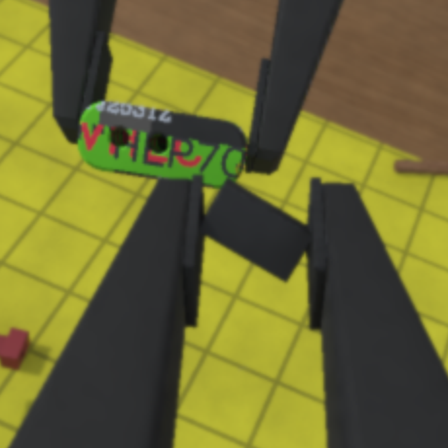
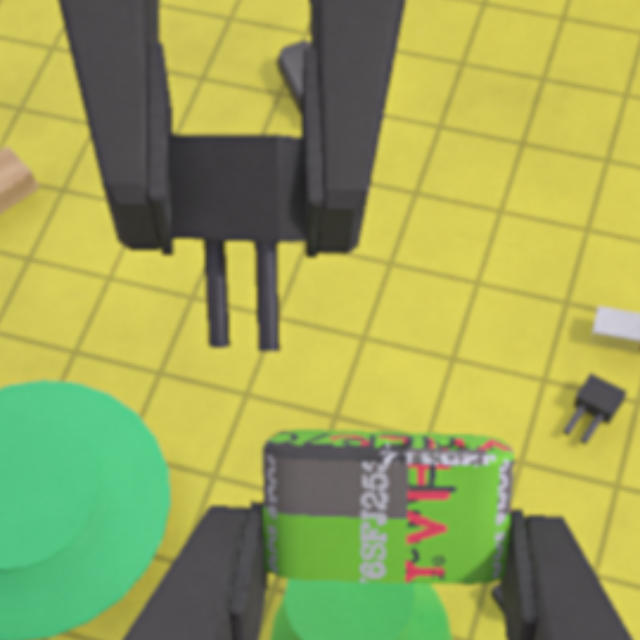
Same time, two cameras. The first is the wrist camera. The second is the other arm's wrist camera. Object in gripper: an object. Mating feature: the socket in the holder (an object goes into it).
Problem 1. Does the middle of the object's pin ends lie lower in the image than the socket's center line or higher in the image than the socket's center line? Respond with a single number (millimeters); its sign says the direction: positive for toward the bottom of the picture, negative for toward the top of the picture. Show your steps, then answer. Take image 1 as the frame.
Tip at [255, 213], socket at [139, 140]
Gap along the axis ≈ 10.5 mm
Pushed straight in, it lands at [255, 208]
Its miss has a component of 67.6 px toward the bottom of the picture
Scale that way ≈ 4.9 px/mm
Offset = 67.6 / 4.9 = 13.8 mm
Final answer: 13.8

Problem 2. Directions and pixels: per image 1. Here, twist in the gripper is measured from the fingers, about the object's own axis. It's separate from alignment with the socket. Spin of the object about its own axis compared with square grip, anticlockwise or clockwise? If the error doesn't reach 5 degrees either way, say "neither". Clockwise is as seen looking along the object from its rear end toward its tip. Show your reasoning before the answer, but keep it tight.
Across its tip, its midline runs from [230, 199] to [279, 227]
Square in the fingers, that would run from [227, 212] to [283, 214]
So it's rolled about 29° clockwise
Final answer: clockwise

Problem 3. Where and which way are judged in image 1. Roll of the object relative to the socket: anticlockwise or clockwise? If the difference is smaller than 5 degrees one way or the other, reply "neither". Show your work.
Across its tip, its midline runs from [230, 199] to [279, 227]
Matched to the socket, that would run from [227, 209] to [283, 217]
So it's rolled about 22° clockwise
Final answer: clockwise

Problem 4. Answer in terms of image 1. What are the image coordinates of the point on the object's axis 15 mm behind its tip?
[255, 223]

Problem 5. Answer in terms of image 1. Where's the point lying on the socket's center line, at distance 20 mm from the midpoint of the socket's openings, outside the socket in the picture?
[122, 142]

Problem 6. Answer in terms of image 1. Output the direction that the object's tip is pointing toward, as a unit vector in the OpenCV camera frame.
[-0.04, -0.18, 0.98]

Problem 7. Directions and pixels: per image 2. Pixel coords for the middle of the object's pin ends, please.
[243, 348]

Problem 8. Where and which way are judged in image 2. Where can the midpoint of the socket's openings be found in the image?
[422, 444]

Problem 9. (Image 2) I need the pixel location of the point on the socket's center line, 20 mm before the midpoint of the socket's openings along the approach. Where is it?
[429, 292]

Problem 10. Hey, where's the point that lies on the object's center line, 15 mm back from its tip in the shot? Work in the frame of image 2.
[239, 236]

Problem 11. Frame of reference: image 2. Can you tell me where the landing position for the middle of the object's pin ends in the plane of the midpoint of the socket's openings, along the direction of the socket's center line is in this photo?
[245, 421]
